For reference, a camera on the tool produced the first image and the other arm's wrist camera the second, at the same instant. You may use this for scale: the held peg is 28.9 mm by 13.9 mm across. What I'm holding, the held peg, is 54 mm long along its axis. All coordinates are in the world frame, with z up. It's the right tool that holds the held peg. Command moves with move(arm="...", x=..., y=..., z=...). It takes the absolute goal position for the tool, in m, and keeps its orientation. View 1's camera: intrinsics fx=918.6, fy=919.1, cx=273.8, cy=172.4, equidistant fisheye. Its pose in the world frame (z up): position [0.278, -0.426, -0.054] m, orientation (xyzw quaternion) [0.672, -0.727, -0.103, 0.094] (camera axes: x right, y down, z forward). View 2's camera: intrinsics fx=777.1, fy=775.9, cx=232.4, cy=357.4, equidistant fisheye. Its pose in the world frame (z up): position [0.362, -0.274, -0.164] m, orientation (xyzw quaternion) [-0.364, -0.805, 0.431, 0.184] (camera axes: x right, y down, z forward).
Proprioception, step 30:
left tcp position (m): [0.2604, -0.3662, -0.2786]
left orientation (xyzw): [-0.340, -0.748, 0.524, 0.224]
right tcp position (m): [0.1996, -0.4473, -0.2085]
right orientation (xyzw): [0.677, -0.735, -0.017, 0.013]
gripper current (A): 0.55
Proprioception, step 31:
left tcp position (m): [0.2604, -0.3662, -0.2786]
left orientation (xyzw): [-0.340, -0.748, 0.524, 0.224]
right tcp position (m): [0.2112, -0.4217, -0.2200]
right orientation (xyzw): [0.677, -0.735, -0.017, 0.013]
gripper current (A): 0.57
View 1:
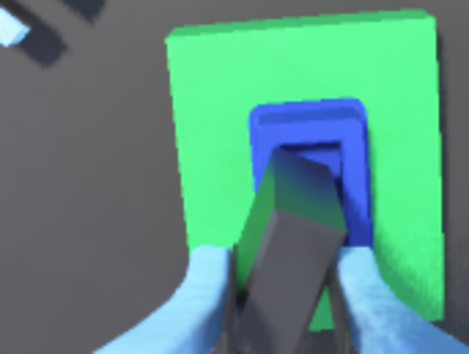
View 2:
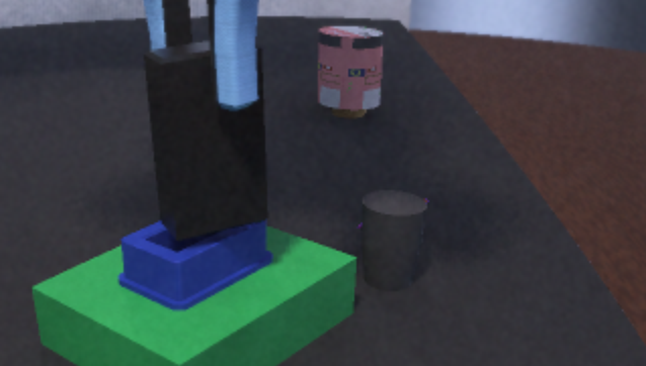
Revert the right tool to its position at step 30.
move(arm="right", x=0.1996, y=-0.4473, z=-0.2085)
